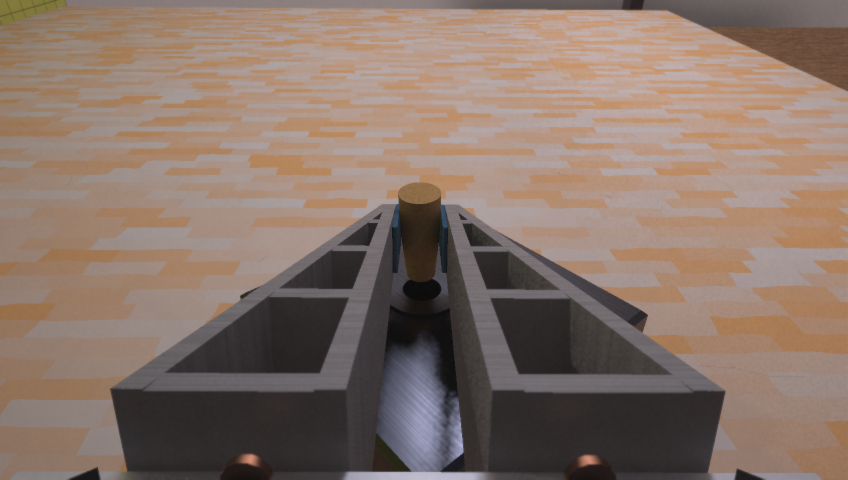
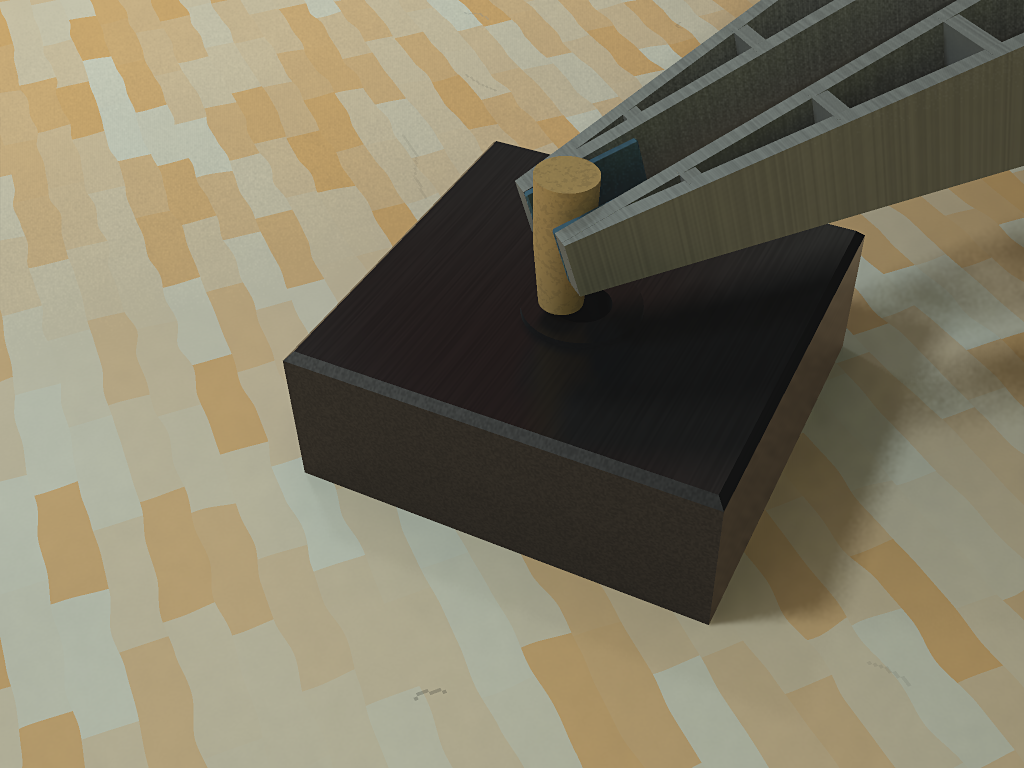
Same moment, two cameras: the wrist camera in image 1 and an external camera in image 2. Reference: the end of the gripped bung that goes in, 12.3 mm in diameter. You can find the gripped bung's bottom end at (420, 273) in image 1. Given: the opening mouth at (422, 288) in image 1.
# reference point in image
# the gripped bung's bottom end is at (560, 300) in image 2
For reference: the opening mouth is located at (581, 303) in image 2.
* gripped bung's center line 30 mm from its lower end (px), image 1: (419, 195)
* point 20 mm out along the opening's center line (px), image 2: (583, 224)
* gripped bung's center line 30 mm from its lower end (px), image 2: (566, 178)
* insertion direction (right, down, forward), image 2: [0.02, 0.74, 0.67]
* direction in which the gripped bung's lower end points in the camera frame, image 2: [-0.01, 0.74, 0.68]
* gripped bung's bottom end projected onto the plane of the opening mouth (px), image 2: (560, 310)
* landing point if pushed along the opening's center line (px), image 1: (420, 279)

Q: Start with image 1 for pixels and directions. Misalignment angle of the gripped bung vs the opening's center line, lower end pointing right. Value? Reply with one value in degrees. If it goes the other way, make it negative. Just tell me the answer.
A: 1

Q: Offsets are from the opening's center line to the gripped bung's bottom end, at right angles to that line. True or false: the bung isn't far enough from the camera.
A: False

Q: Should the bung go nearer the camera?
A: Yes

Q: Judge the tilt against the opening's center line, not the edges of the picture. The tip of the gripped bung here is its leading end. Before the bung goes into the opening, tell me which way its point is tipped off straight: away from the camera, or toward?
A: Away

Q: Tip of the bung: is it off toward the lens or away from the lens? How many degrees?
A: Away from the lens, 2°
